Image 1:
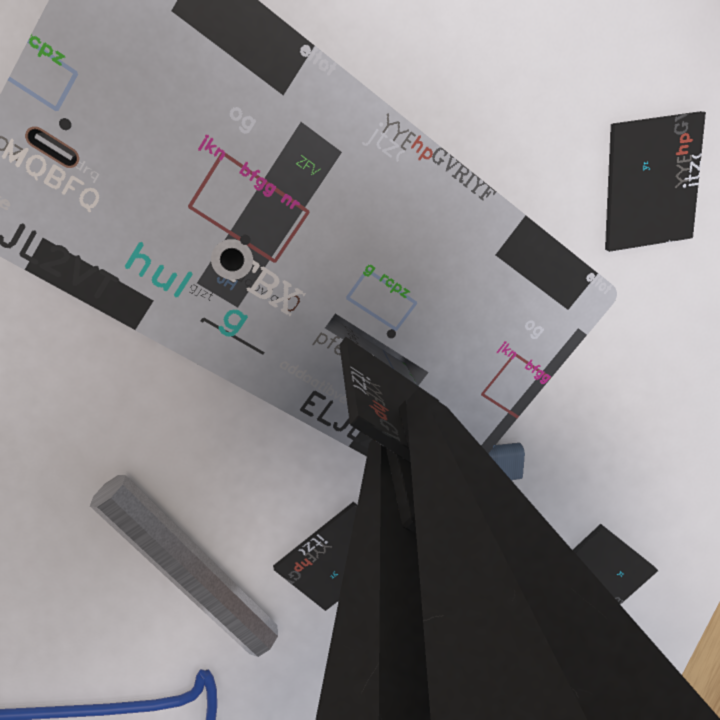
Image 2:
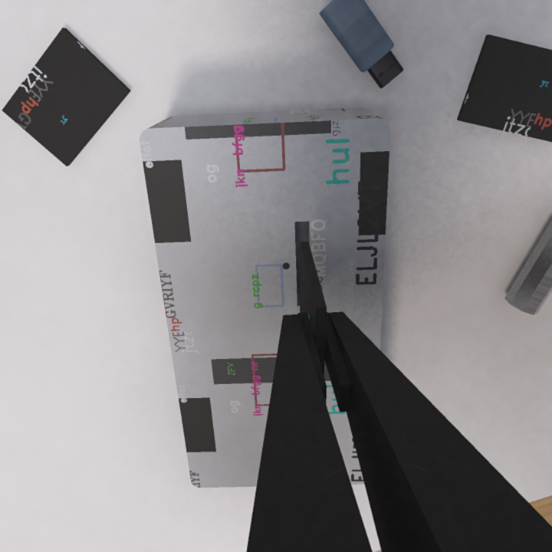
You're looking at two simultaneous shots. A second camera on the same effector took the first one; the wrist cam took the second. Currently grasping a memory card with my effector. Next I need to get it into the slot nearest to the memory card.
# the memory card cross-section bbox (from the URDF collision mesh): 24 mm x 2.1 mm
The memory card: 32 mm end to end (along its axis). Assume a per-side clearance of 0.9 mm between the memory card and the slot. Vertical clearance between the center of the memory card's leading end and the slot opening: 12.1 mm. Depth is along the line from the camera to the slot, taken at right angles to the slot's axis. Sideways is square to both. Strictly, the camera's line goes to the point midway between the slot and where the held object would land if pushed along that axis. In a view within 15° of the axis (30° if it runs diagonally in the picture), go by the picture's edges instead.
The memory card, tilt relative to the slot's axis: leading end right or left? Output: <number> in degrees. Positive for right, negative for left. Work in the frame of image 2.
-3.3
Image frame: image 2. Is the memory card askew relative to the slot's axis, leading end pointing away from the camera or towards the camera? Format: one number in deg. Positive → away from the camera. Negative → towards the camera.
-3.9
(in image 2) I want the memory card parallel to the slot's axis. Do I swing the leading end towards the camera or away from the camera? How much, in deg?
away, 3.9°
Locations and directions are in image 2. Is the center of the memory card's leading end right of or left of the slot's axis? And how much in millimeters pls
left, 0.2 mm
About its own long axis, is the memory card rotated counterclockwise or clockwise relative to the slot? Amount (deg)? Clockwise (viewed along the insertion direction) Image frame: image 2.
clockwise, 1.4°
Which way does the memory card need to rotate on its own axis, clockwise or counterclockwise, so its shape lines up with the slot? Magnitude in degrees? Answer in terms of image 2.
counterclockwise, 1.4°
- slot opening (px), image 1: (378, 350)
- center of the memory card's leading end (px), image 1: (390, 372)
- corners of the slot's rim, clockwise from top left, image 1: (335, 313), (428, 372), (418, 386), (324, 328)
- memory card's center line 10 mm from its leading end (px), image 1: (396, 395)
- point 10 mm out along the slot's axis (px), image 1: (387, 369)
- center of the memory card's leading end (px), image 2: (303, 283)
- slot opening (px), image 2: (303, 265)
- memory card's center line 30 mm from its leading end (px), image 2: (318, 352)
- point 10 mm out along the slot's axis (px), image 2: (304, 279)
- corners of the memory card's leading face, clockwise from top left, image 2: (300, 241), (308, 241), (307, 322), (299, 322)
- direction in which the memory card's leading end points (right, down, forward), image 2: [-0.05, -0.46, 0.89]
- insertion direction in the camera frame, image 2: [0.01, -0.40, 0.91]
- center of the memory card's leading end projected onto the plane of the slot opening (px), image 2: (302, 265)
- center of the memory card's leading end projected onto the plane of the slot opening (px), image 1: (378, 349)
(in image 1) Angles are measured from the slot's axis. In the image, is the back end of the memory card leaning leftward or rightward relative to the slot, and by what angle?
Leftward, 4.9°
